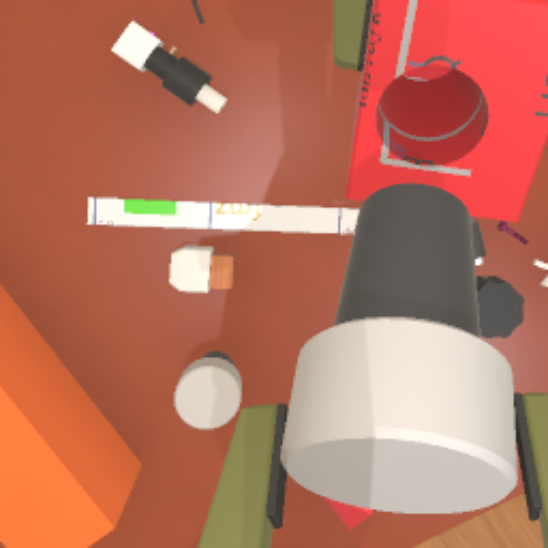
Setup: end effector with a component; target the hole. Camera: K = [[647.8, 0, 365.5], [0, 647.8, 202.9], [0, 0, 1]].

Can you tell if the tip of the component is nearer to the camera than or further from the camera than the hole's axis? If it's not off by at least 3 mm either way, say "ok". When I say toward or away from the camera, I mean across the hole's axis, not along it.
further

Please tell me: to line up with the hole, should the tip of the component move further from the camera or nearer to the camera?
nearer

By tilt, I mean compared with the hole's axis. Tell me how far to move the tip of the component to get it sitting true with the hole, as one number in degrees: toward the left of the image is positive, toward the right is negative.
5°

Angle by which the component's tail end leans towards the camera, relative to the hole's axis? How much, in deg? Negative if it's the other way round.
-14

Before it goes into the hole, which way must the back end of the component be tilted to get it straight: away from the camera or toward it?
The back end must be tilted 14° toward the camera.

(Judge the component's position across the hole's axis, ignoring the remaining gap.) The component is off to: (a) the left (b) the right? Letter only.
a

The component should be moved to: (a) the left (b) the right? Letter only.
b

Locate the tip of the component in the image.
(414, 221)

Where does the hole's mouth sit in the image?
(431, 118)

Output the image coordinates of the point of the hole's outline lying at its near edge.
(428, 65)

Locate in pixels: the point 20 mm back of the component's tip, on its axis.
(407, 314)

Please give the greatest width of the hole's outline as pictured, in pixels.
113

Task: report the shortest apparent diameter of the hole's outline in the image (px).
100

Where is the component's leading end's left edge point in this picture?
(358, 220)

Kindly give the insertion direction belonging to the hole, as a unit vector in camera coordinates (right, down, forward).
[0.04, -0.58, 0.82]

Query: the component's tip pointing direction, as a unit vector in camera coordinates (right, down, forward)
[0.10, -0.76, 0.64]

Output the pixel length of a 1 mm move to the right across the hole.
4.7

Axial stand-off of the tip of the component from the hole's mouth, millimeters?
27.1 mm

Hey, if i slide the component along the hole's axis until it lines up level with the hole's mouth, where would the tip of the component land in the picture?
(411, 147)

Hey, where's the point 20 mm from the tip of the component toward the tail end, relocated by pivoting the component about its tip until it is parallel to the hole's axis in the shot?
(417, 295)
